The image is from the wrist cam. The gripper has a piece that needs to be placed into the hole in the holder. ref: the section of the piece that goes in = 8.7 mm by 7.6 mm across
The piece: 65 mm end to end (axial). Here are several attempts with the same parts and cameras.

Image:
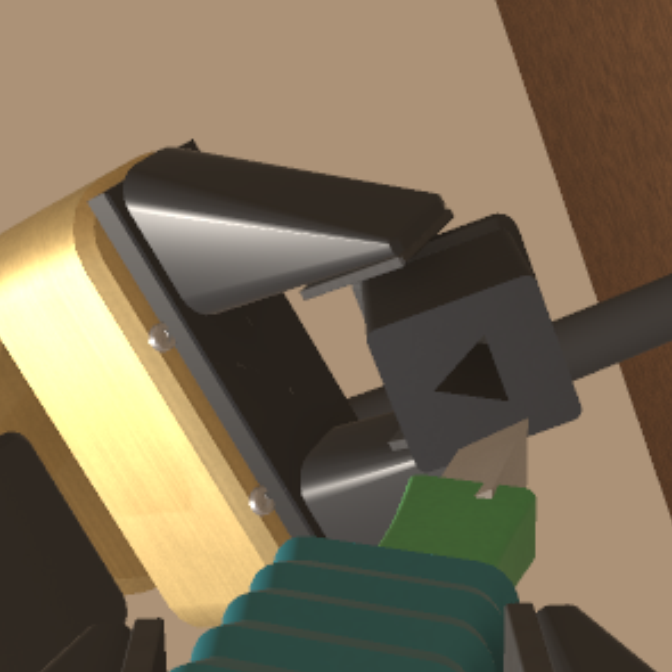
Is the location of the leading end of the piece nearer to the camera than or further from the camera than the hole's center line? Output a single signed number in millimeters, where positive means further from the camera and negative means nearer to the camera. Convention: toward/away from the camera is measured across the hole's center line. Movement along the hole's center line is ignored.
-5.6

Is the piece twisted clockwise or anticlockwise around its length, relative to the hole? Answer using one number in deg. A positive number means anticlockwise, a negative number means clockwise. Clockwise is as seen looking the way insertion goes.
-19.7
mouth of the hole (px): [475, 375]

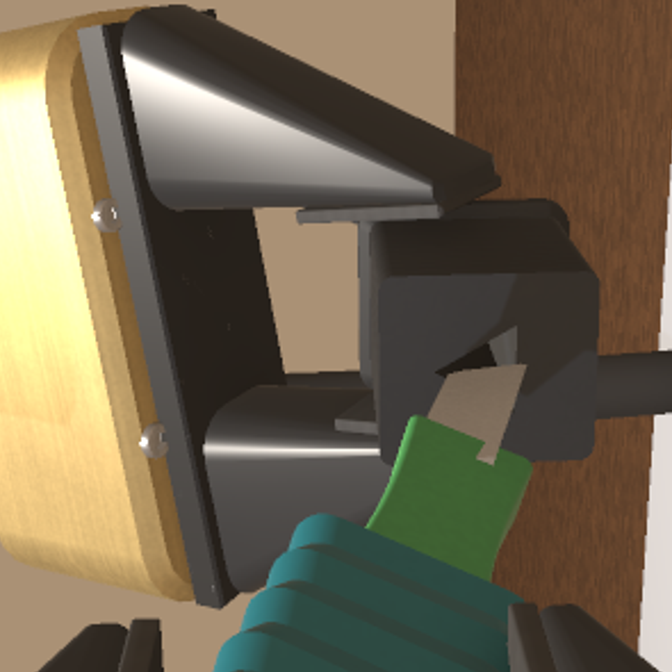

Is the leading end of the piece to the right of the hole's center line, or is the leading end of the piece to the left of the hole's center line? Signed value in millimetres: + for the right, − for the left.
0.2

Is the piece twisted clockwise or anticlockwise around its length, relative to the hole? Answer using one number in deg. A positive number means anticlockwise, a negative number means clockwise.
-16.6
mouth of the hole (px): [488, 370]
